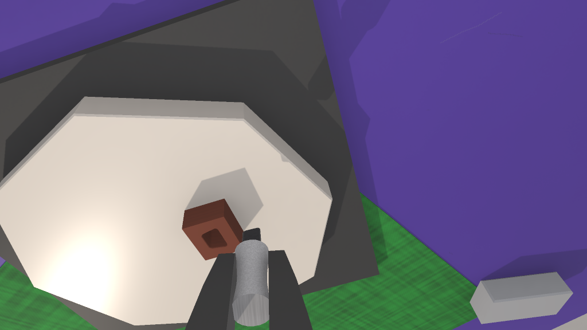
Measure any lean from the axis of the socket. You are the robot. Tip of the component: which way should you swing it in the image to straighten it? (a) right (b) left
b
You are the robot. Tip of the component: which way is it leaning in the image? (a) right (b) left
a
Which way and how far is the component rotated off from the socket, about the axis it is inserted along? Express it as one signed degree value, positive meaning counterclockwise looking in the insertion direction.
-16.3°
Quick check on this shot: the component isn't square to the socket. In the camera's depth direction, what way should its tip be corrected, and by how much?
Toward the camera, 8.1°
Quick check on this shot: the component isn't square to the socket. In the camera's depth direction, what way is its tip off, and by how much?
Away from the camera, 8.1°
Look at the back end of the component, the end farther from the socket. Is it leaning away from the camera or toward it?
Toward it
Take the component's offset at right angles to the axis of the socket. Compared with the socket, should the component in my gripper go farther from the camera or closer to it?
It should go farther from the camera.
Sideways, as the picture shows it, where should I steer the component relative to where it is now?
Further left
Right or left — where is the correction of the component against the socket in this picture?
Left
